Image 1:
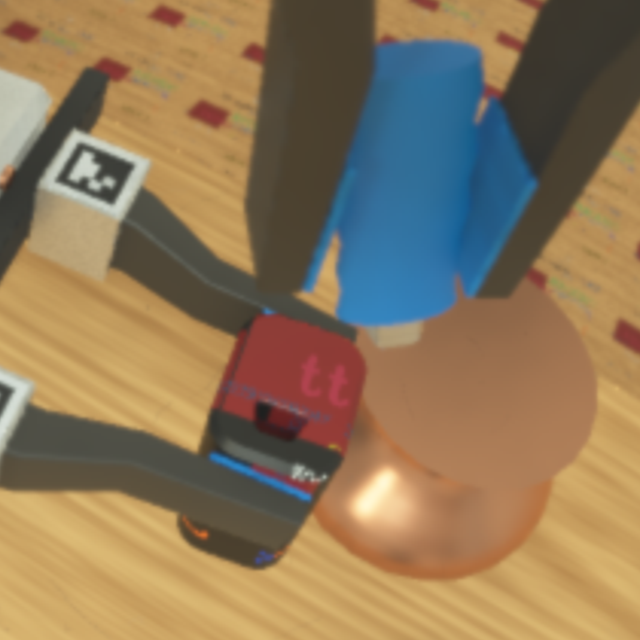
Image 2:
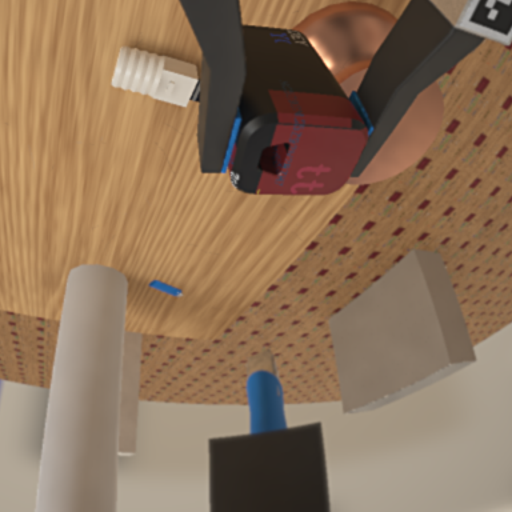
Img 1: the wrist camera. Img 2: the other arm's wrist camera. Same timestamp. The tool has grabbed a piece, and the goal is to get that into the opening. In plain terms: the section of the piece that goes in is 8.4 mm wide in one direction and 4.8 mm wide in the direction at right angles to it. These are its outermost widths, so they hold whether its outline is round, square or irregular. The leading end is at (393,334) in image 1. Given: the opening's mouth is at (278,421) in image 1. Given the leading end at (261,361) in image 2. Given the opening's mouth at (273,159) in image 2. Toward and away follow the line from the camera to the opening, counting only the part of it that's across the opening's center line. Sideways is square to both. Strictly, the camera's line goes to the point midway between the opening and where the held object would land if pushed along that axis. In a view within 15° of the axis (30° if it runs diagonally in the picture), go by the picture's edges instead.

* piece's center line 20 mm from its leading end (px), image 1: (402,225)
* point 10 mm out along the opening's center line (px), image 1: (292,389)
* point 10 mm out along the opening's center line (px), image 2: (284,195)
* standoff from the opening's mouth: 3.97 cm
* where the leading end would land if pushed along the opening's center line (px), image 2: (233,186)
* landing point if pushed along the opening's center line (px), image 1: (315,475)

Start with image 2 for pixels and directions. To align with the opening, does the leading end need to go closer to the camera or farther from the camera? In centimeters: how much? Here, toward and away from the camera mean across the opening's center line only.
0.51 cm closer

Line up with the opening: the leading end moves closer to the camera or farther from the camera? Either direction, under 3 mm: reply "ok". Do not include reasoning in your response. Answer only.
closer

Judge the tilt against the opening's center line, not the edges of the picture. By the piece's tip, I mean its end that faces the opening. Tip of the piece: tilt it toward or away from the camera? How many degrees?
Toward, 14.8°

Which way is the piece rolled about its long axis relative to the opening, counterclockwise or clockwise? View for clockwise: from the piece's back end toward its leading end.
counterclockwise

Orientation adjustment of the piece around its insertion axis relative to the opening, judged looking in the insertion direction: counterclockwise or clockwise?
clockwise
